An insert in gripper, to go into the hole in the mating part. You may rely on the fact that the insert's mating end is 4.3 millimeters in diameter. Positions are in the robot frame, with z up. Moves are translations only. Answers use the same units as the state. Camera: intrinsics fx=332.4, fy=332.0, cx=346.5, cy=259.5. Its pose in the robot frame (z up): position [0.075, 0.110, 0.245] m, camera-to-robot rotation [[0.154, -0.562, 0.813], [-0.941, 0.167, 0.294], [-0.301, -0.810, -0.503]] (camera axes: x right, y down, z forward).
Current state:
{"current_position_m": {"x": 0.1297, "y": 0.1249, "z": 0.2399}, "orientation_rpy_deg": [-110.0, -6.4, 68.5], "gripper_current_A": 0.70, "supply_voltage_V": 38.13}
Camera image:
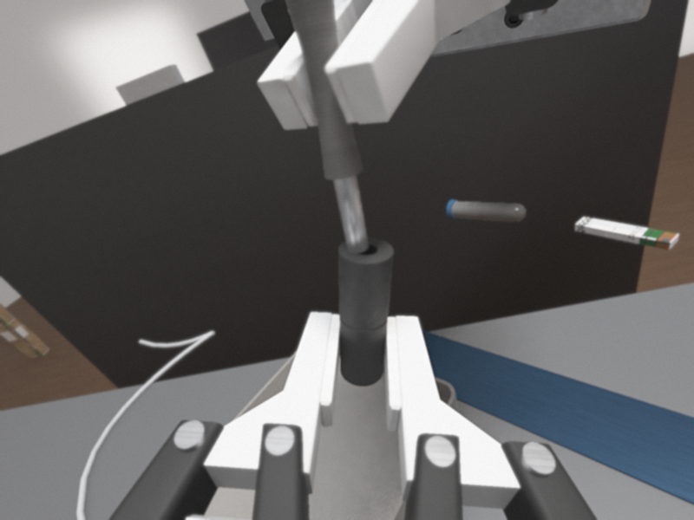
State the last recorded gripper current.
0.70 A
